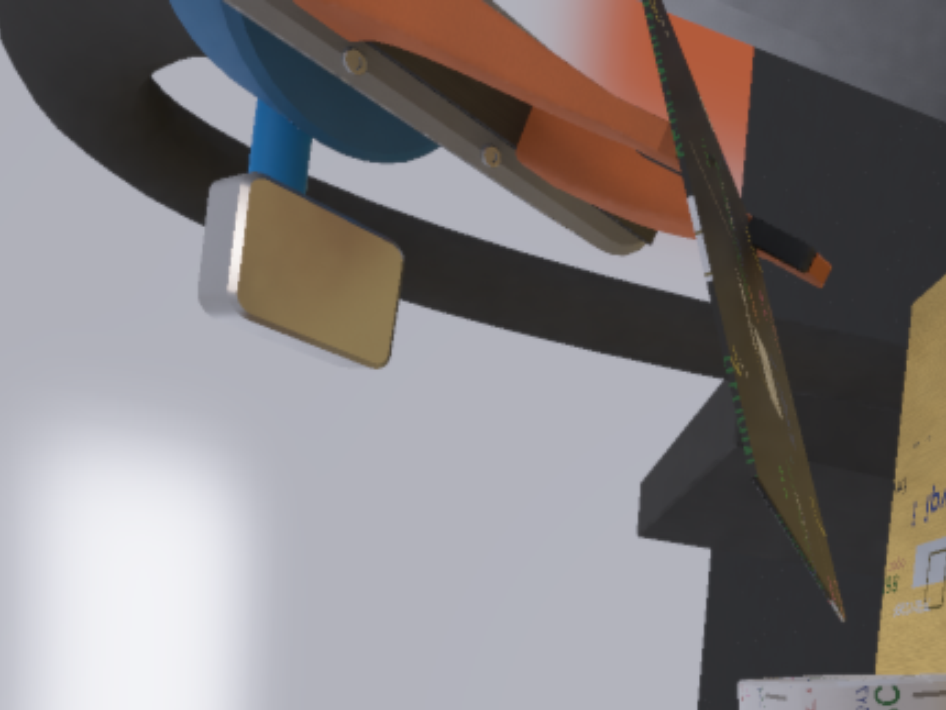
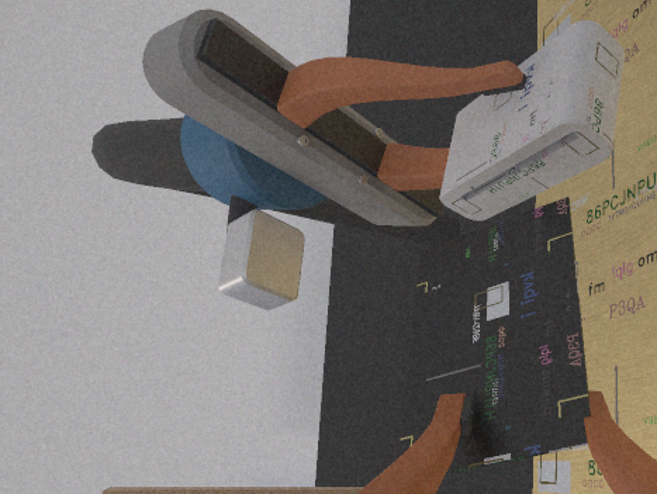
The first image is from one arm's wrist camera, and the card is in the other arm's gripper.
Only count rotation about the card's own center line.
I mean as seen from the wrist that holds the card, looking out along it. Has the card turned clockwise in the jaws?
No
